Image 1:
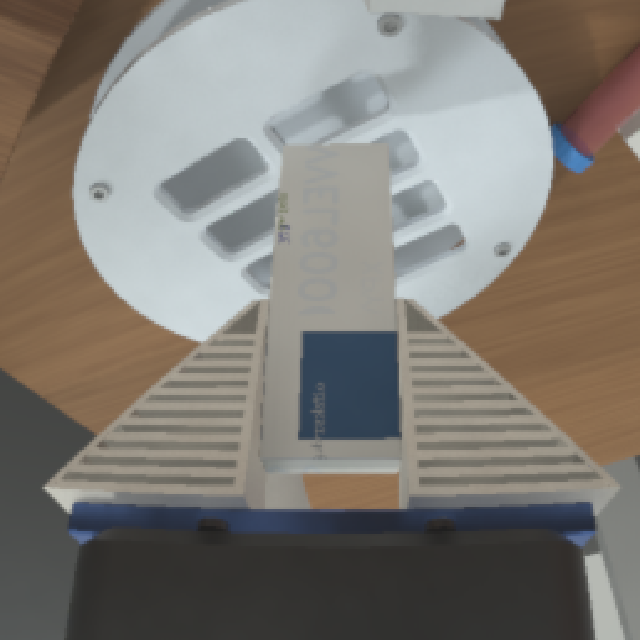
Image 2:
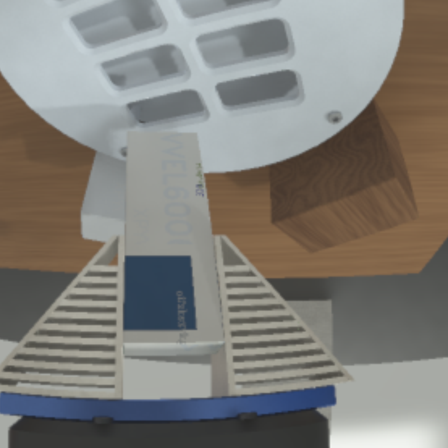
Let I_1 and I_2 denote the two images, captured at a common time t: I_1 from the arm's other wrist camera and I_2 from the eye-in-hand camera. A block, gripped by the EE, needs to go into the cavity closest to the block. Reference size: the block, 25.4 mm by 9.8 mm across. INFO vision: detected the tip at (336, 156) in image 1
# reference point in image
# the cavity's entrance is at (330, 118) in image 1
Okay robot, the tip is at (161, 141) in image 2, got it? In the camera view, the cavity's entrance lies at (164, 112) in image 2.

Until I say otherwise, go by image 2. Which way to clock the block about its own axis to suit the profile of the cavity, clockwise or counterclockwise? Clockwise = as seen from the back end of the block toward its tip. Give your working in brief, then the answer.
Across its tip, its midline runs from (127, 140) to (195, 142)
Matched to the cavity, that would run from (130, 151) to (194, 130)
So it's rolled about 26° clockwise
Answer: counterclockwise

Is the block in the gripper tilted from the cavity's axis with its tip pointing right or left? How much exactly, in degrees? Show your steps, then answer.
Tip at (161, 141)
50 mm back along its center line: (168, 259)
If it were straight, that would be at (142, 267)
The difference has a component of 23.8 px right
At about 3.4 px/mm, that's 23.8 / 3.4 = 7.0 mm
Its back end leans asin(7.0 / 50) = 8° that way, so its tip points left
Answer: left, 8°

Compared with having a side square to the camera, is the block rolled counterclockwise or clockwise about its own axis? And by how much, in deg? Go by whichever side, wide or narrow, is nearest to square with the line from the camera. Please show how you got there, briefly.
Across its tip, its midline runs from (127, 140) to (195, 142)
Square to the camera, that would run from (127, 143) to (196, 139)
So it's rolled about 6° clockwise
Answer: clockwise, 6°

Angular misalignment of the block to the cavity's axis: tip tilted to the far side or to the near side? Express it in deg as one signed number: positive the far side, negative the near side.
+8

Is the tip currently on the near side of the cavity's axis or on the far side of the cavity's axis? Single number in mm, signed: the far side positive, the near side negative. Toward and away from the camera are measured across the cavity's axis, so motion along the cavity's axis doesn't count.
-1.0
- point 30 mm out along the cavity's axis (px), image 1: (346, 190)
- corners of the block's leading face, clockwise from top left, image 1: (282, 144), (388, 142), (387, 170), (286, 171)
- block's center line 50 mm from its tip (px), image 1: (332, 335)
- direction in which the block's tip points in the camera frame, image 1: [-0.01, -0.91, 0.41]
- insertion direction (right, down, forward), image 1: [-0.15, -0.84, 0.52]
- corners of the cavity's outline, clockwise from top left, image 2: (121, 107), (194, 91), (207, 118), (137, 132)
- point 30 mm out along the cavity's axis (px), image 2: (155, 173)
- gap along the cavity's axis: 15.8 mm
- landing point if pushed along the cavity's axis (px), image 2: (166, 111)
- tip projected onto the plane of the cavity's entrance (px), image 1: (328, 121)

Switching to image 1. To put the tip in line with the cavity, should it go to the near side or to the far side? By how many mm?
near side, 0.9 mm
